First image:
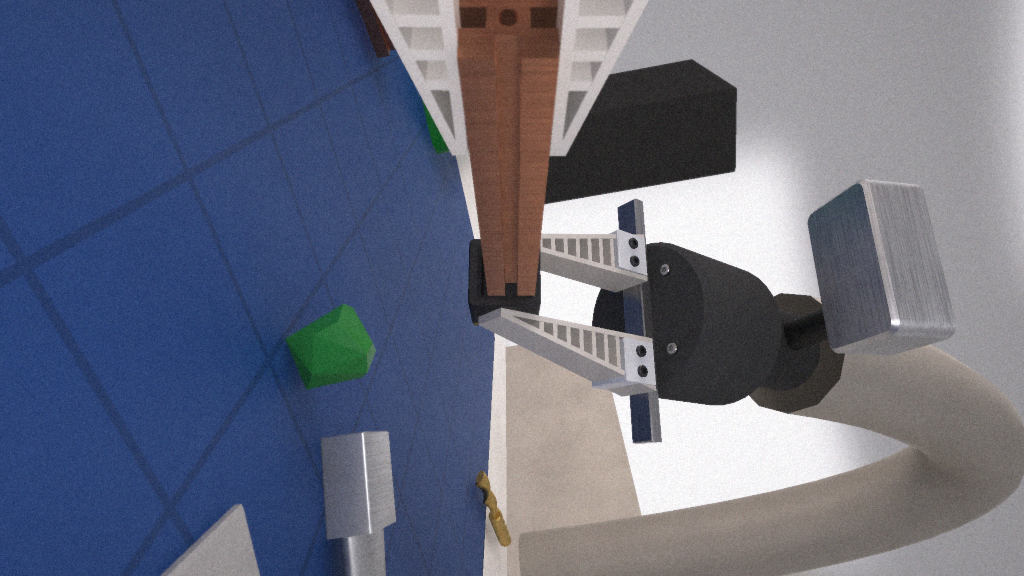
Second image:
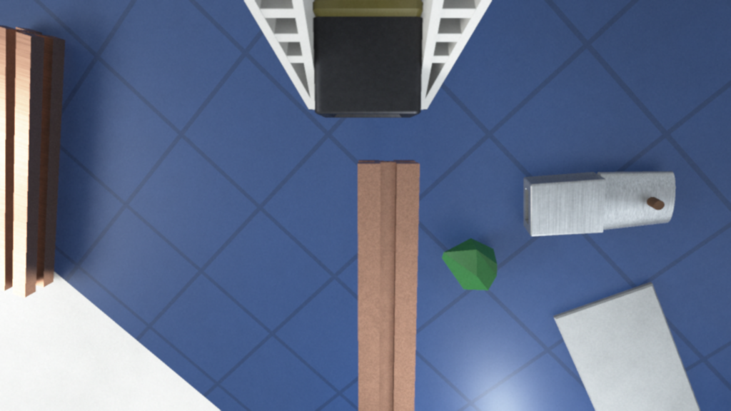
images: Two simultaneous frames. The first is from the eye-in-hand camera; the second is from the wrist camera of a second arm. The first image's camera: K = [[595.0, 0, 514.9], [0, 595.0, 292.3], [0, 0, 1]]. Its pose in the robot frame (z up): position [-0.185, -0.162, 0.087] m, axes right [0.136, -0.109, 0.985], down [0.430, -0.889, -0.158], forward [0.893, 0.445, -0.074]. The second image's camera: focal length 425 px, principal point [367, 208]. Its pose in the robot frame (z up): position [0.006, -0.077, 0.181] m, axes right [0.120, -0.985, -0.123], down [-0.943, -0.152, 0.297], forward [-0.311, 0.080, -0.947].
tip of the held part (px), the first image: [511, 273]
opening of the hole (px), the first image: [504, 271]
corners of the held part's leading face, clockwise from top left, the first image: [488, 252], [534, 251], [534, 295], [487, 295]
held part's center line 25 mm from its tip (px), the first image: [511, 242]
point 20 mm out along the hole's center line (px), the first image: [504, 248]
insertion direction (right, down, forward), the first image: [-0.01, 0.32, 0.95]
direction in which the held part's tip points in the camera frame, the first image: [0.00, 0.32, 0.95]
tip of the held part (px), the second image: [387, 161]
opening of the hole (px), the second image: [367, 115]
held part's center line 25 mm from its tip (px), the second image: [386, 254]
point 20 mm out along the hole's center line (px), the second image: [367, 192]
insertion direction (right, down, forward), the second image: [0.00, -0.99, -0.17]
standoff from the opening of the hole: 11.6 mm
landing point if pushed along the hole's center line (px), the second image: [387, 115]
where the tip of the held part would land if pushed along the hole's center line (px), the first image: [511, 285]

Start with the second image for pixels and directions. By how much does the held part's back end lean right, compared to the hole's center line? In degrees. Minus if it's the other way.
0

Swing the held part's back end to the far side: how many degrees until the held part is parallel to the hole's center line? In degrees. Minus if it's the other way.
0

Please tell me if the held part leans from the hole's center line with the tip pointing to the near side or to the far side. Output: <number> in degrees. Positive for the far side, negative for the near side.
0

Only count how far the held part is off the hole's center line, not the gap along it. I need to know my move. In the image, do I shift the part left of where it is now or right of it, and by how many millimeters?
Left of it, 5.1 mm

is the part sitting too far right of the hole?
yes

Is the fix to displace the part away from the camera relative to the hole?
Yes

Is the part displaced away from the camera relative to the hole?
No

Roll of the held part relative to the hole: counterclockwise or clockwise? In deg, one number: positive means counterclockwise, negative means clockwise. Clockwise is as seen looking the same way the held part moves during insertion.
0
